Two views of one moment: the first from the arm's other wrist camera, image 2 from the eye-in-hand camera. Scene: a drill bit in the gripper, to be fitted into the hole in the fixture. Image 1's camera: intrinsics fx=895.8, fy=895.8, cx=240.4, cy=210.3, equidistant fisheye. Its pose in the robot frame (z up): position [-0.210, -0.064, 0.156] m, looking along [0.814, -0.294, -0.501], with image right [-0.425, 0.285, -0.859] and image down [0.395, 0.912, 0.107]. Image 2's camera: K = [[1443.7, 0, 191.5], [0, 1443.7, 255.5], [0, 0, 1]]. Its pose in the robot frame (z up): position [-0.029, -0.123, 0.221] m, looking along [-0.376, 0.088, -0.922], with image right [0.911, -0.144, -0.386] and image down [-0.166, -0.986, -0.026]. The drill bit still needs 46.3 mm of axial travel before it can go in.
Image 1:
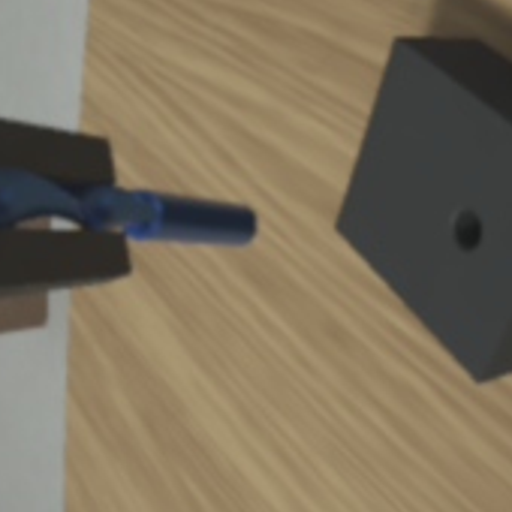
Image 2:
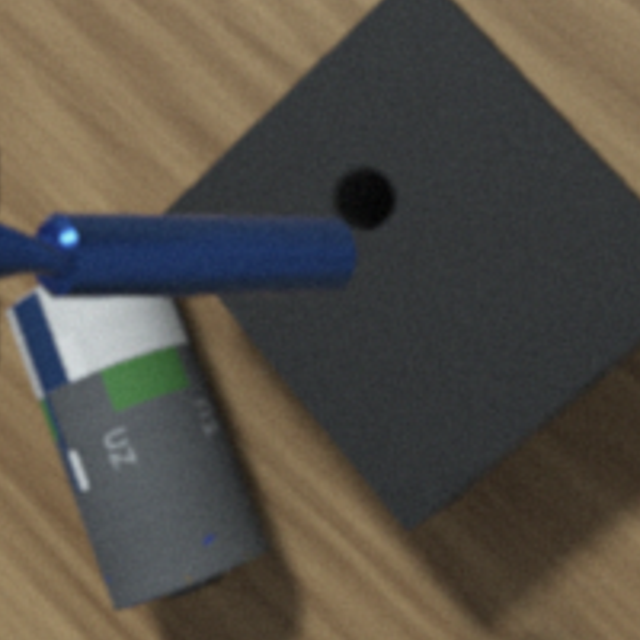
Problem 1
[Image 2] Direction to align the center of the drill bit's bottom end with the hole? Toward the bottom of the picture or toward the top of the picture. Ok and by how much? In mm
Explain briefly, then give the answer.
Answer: Leading end at x=337, y=255, hole at x=364, y=200
Gap along the axis ≈ 46.3 mm
Pushed straight in, it lands at x=436, y=264
Its miss has a component of 65.4 px toward the bottom of the picture
Scale that way ≈ 7.27 px/mm
Offset = 65.4 / 7.27 = 9.0 mm
Answer: 9.0 mm up
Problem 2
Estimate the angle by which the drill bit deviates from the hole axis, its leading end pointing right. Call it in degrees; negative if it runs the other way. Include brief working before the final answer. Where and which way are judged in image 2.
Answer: Leading end at x=337, y=255
30 mm back along its center line: x=91, y=255
If it were straight, that would be at x=236, y=246
The difference has a component of 166.7 px left
At about 10.03 px/mm, that's 166.7 / 10.03 = 16.6 mm
Its tail end leans asin(16.6 / 30) = 34° that way, so its leading end points right
Answer: 34
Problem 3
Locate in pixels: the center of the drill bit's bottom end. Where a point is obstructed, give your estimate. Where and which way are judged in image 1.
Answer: x=240, y=225
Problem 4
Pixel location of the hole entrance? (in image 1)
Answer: x=465, y=229
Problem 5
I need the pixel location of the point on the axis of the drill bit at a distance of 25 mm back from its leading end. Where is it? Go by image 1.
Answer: x=169, y=217
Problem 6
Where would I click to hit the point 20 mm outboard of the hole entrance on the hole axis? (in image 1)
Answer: x=392, y=242
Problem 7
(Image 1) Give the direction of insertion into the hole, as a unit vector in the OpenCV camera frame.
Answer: [0.86, -0.11, 0.50]
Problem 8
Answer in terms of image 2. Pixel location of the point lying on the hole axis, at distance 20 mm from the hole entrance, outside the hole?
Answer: x=320, y=190
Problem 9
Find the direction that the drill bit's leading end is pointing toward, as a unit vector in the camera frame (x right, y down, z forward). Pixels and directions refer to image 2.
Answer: [0.83, 0.00, 0.55]
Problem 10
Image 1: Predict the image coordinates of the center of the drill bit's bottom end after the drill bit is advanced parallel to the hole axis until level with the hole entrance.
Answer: x=424, y=200
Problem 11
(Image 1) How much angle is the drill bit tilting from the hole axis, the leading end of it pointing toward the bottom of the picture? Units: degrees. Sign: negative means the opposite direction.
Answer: 6
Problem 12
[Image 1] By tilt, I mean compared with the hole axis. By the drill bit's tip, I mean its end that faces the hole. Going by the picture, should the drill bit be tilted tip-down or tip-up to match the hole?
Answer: tip-up
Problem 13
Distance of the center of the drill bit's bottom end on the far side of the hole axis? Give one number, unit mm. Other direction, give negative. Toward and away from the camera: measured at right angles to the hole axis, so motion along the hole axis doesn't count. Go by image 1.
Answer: 11.4
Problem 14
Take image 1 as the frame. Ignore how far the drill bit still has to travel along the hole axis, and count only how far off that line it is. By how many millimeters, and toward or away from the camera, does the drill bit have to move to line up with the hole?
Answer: 11.4 mm toward the camera.
